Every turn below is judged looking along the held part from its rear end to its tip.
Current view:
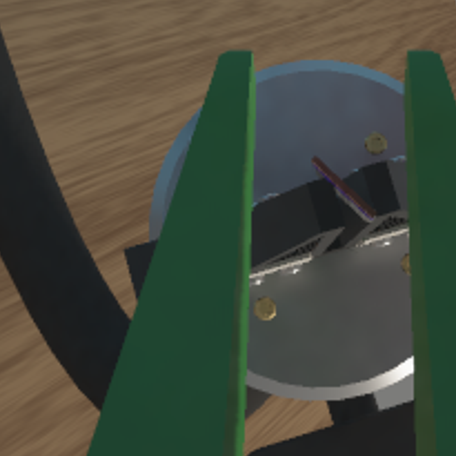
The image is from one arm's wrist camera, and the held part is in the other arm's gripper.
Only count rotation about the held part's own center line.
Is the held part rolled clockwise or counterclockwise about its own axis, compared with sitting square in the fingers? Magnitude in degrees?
clockwise, 30 deg
